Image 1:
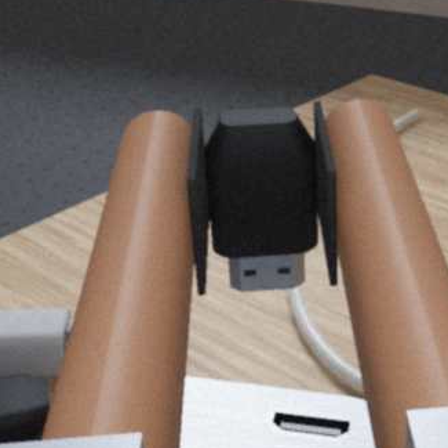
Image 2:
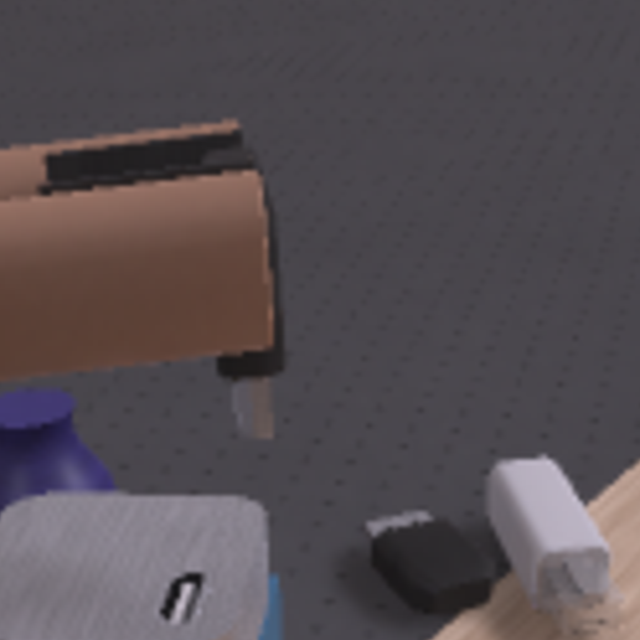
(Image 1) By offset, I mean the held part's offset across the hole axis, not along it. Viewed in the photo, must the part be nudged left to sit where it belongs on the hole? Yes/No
No
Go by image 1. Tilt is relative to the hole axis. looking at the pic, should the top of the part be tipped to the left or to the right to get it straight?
right
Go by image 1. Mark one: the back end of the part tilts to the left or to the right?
left
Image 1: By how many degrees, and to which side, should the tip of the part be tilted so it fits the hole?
4° to the left
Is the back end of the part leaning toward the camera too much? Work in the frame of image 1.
Yes
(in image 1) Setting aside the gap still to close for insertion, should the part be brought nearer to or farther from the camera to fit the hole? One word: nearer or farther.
nearer
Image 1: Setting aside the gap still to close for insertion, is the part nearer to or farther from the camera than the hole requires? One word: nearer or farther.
farther
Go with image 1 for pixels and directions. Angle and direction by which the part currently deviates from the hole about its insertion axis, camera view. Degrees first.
13° counterclockwise
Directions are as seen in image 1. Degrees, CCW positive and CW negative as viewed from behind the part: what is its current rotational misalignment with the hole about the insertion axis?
13°
